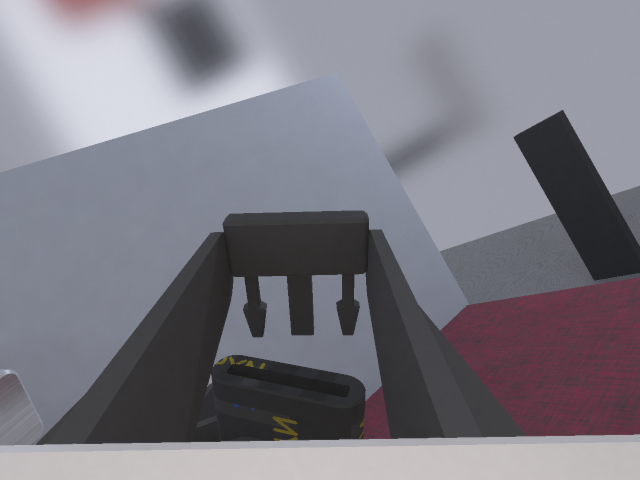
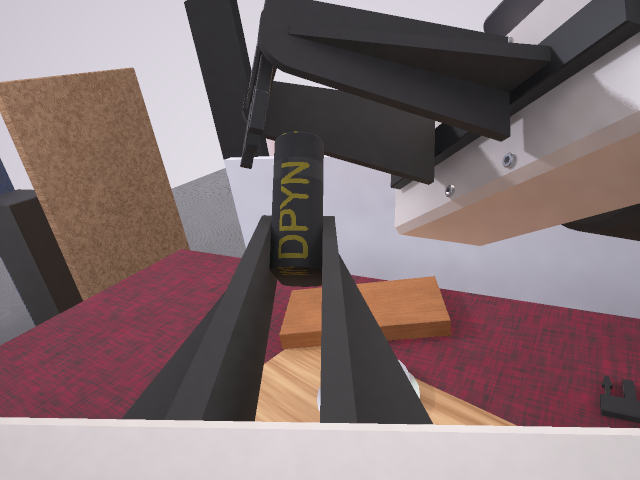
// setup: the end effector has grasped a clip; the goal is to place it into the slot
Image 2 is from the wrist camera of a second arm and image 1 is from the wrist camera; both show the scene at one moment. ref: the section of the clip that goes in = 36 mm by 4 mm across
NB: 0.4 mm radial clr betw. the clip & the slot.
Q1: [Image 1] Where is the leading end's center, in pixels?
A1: (303, 332)
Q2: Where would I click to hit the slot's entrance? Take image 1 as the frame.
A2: (286, 379)
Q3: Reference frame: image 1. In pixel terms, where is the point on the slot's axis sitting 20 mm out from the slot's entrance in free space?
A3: (284, 320)
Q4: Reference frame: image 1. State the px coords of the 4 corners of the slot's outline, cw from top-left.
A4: (232, 363), (350, 386), (347, 398), (225, 373)
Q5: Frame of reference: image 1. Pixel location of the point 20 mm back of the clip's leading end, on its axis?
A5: (299, 280)
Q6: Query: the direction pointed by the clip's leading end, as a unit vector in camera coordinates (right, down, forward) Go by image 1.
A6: [0.03, 0.88, 0.47]
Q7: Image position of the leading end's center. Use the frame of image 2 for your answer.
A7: (250, 150)
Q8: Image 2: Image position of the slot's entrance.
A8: (304, 166)
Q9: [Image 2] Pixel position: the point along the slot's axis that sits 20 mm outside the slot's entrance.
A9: (305, 108)
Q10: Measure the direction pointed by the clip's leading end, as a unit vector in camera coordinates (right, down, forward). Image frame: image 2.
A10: [-0.12, 0.97, -0.21]
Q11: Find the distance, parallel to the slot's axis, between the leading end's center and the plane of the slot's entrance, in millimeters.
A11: 4.9 mm
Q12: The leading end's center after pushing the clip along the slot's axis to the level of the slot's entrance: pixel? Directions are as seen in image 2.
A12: (249, 165)
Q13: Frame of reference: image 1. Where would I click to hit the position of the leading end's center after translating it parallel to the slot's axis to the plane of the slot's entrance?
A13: (303, 344)
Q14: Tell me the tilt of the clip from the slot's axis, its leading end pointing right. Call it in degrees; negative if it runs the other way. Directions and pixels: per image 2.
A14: -6
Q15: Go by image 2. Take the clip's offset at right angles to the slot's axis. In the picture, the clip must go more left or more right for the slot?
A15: More right
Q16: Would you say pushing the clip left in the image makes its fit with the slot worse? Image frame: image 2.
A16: Yes
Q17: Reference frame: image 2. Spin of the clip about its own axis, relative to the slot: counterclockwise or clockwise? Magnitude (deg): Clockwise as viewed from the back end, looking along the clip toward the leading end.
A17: 15° counterclockwise
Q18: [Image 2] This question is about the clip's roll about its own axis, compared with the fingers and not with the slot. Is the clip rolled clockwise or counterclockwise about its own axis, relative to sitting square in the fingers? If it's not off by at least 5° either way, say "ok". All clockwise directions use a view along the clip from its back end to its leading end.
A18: ok
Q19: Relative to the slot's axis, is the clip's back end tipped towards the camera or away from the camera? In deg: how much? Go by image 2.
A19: 1° towards
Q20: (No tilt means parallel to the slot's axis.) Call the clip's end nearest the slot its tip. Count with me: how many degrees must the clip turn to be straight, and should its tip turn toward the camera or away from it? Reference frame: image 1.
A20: 5 degrees, toward the camera.
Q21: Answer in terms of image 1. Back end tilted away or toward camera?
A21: toward
